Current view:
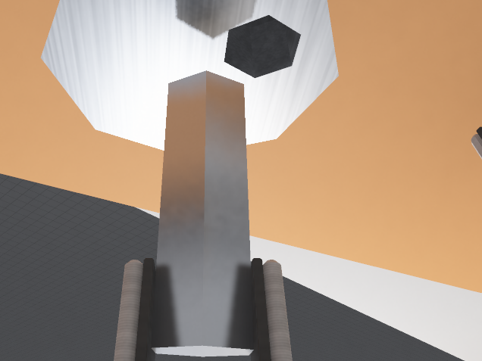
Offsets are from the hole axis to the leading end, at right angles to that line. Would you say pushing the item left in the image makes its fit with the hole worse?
Yes
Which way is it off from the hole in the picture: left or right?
Left
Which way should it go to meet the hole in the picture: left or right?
Right
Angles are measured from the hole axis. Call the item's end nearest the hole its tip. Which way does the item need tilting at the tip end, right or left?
Left
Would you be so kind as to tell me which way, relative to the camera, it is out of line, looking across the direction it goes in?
Away from the camera
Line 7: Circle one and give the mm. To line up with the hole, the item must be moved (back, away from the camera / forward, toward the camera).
Forward, toward the camera, 2.6 mm
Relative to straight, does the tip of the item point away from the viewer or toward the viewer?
toward
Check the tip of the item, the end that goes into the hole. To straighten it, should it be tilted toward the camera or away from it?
Away from it
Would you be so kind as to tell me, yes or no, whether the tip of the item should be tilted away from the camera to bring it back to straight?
Yes
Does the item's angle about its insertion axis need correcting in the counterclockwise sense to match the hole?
No.
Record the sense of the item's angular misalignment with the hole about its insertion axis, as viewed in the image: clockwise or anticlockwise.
anticlockwise
